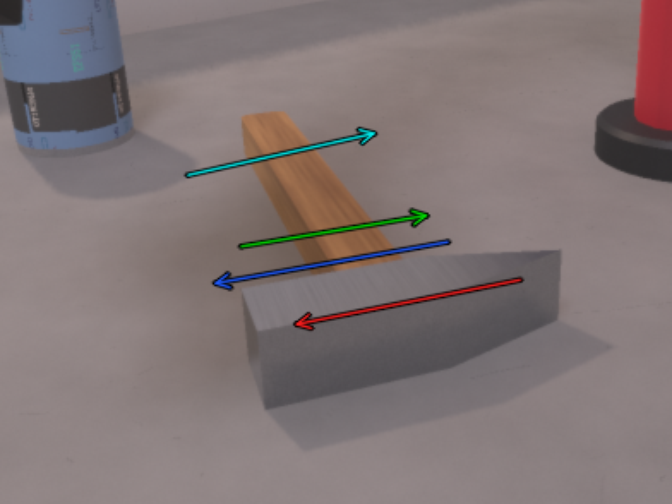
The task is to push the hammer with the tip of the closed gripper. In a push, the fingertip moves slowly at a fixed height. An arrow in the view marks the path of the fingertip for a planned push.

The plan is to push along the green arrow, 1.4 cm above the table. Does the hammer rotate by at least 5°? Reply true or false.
true
